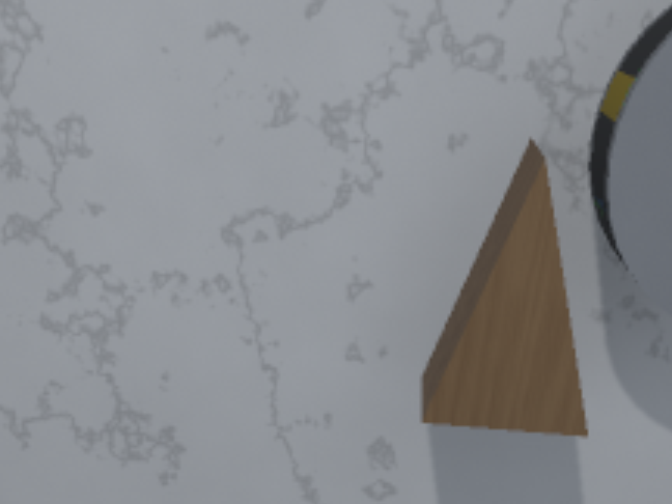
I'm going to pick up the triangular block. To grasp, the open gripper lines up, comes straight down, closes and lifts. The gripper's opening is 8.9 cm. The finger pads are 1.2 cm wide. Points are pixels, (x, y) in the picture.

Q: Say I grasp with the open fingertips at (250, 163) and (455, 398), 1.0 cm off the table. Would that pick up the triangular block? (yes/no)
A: no
